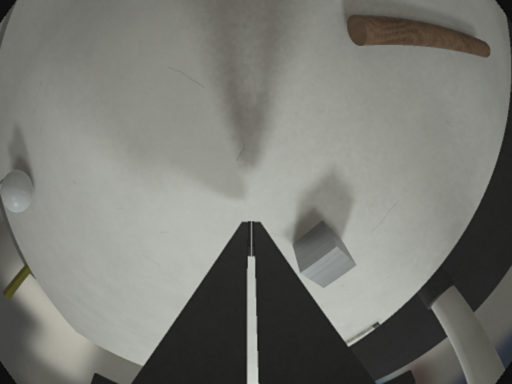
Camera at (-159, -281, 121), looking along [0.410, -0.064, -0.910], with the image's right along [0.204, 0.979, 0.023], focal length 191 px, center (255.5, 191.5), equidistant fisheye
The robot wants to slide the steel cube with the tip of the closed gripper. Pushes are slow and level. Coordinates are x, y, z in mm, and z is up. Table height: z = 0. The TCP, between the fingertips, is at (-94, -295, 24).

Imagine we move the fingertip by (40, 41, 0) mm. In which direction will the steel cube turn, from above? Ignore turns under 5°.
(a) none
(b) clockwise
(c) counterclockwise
a

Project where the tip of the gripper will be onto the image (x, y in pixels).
(318, 257)

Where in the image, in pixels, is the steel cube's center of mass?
(323, 255)

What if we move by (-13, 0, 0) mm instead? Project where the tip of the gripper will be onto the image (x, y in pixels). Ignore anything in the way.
(246, 208)

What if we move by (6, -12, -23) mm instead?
(237, 217)
